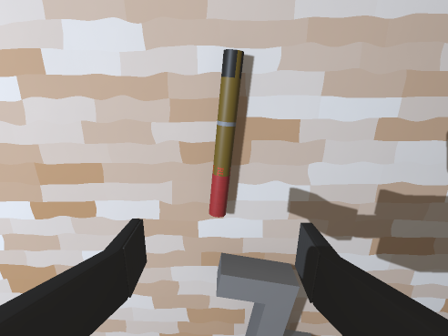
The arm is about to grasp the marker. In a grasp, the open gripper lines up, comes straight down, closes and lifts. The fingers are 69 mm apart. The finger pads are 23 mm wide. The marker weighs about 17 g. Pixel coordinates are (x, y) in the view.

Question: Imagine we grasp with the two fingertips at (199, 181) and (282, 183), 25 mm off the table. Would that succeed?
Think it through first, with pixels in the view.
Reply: Way in: clear.
Between the pads: nothing. They close 9 mm short of it.
Answer: No
